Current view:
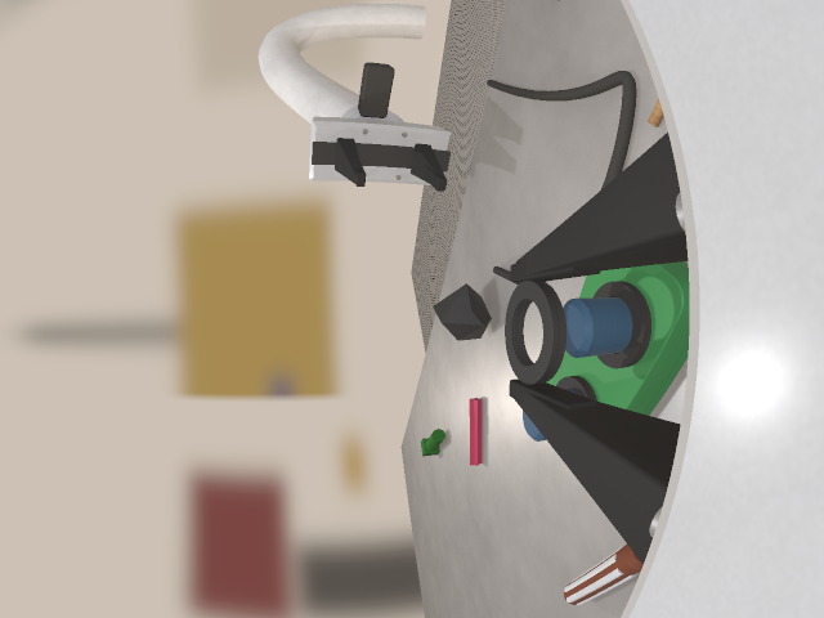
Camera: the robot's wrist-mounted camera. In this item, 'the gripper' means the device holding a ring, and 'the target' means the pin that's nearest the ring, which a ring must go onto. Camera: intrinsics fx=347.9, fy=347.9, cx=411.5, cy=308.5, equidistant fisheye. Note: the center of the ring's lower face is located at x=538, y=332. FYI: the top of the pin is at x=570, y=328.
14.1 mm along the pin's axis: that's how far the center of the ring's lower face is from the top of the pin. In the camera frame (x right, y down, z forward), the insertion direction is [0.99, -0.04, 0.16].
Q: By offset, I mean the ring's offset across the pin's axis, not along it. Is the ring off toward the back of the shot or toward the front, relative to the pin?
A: Toward the front

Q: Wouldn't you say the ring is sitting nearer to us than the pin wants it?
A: Yes

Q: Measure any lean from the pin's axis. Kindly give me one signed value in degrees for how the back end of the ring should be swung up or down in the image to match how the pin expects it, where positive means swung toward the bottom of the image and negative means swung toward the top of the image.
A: +2°

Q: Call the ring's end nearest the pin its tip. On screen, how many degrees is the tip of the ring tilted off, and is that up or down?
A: 2°, down
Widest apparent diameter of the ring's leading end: 102 px
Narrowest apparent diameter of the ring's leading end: 51 px
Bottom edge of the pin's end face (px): x=571, y=352
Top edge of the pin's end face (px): x=568, y=304
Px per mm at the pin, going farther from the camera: 1.7
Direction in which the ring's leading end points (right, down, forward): [0.99, 0.00, 0.16]
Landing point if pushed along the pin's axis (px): x=575, y=329
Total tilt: 2°
